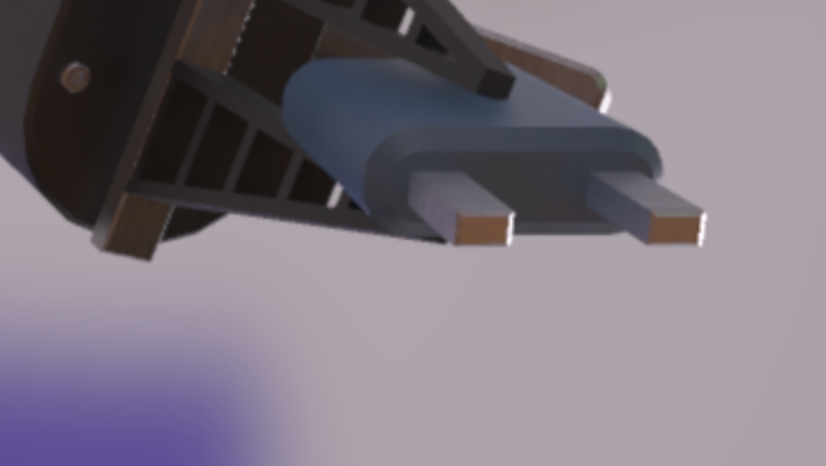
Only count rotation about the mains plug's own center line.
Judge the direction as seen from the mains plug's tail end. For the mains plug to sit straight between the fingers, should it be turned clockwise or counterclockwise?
Counterclockwise
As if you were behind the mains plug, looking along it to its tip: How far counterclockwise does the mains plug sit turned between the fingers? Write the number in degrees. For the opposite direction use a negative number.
-19
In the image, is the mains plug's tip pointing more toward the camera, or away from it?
Toward
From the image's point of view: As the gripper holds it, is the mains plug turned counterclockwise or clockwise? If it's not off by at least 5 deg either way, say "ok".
Counterclockwise
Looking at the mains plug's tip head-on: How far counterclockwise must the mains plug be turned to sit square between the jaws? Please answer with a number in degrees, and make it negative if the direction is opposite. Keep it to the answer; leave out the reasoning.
-19
